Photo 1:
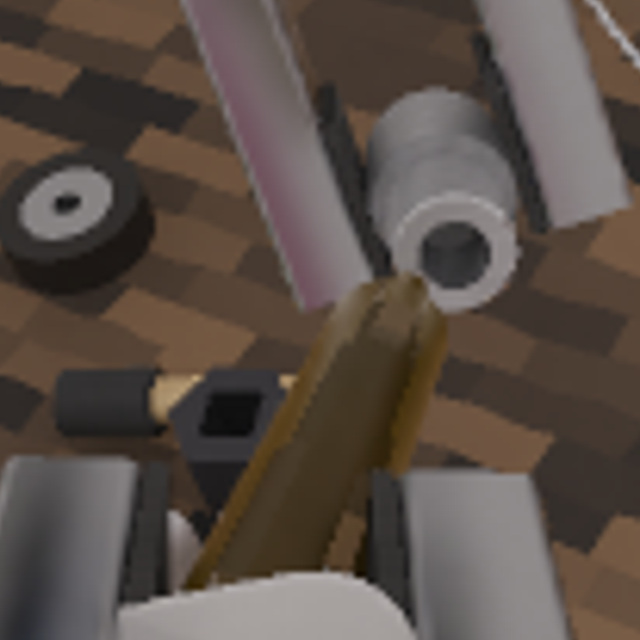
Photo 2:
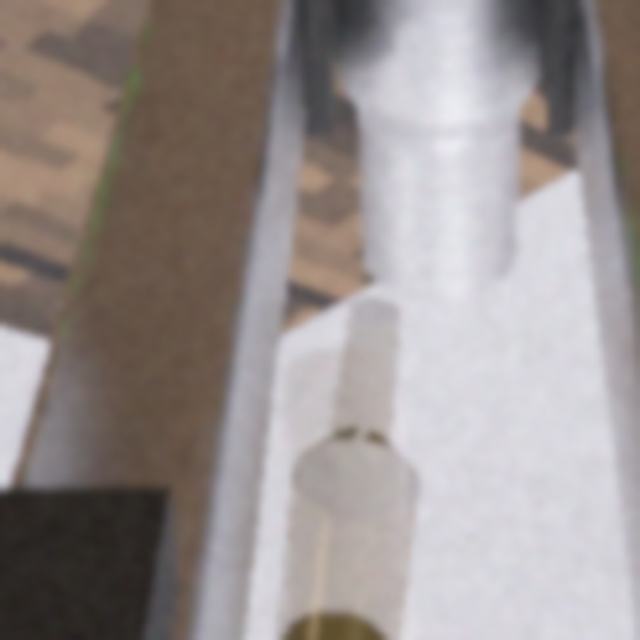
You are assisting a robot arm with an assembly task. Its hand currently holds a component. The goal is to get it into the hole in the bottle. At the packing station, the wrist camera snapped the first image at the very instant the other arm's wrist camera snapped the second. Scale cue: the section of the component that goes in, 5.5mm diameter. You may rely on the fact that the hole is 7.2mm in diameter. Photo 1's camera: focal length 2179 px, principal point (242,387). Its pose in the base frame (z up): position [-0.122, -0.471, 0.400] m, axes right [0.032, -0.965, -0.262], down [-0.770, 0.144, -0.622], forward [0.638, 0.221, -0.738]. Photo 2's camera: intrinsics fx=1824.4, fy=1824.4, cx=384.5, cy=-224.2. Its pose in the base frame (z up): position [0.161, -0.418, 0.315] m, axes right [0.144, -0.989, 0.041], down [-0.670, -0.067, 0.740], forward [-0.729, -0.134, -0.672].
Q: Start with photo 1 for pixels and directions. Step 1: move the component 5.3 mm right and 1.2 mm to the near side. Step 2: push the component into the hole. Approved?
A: No. Swing the component's back end 7.8° right and 6.4° to the far side, pivoting on its tip. Then make that move, and push it straight in.
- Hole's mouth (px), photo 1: (454,255)
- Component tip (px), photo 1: (406,293)
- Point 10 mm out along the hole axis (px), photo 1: (461,288)
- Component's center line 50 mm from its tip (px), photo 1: (333,459)
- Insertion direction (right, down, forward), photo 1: [0.03, -0.38, 0.93]
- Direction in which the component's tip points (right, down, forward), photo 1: [0.18, -0.29, 0.94]
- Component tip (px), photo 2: (375,310)
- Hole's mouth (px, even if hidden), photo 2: (439,256)
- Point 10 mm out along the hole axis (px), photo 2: (440,357)
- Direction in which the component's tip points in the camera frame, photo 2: [0.10, -0.97, -0.23]
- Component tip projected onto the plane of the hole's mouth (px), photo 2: (374,254)
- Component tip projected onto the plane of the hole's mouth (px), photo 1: (403,274)

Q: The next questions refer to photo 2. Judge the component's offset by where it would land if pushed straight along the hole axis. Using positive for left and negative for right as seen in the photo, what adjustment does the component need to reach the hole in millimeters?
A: -5.4 mm
